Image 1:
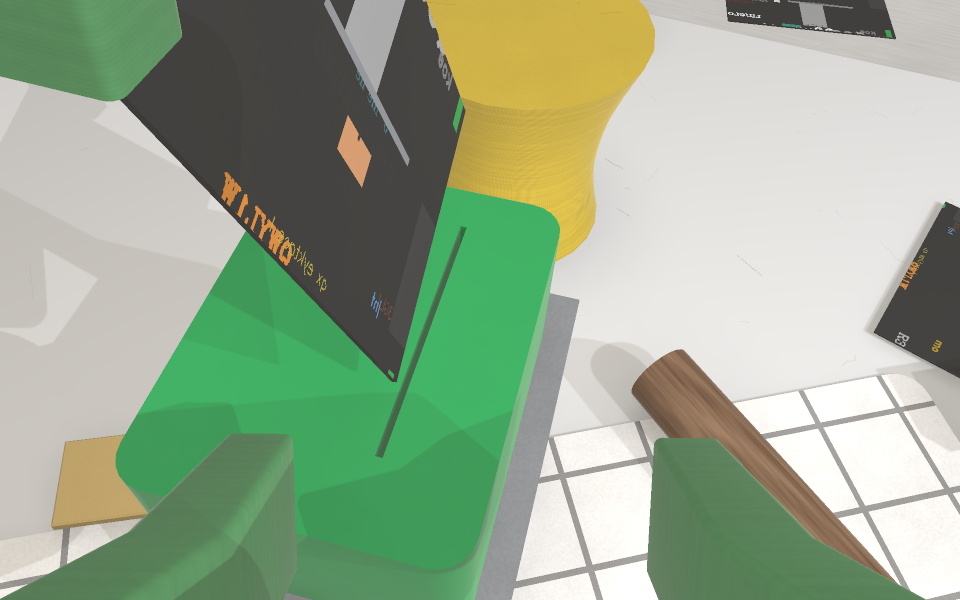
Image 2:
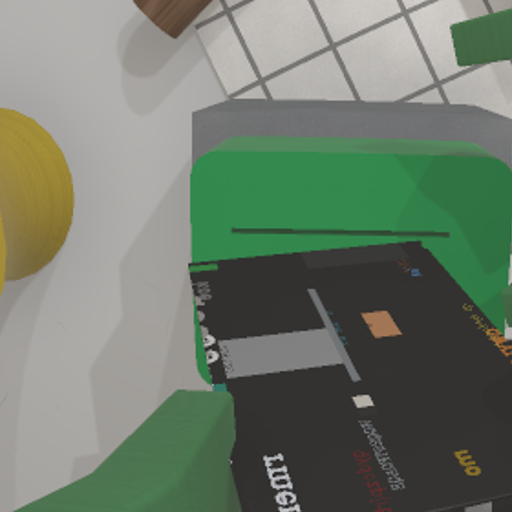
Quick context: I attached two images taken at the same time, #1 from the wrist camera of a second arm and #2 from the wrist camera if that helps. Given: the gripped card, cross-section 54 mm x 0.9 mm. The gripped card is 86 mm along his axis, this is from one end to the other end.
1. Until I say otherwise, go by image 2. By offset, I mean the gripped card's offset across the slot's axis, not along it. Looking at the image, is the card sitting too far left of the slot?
Yes

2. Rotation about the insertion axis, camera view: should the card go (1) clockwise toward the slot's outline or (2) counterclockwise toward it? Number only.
1

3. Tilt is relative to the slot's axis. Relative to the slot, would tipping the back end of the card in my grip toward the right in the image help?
No

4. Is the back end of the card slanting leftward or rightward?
It slants rightward.

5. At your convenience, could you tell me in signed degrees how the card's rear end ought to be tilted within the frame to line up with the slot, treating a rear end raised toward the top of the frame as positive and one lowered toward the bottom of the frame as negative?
+10.8°

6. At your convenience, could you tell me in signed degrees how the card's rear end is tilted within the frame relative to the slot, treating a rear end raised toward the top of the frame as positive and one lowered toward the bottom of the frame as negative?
-10.8°
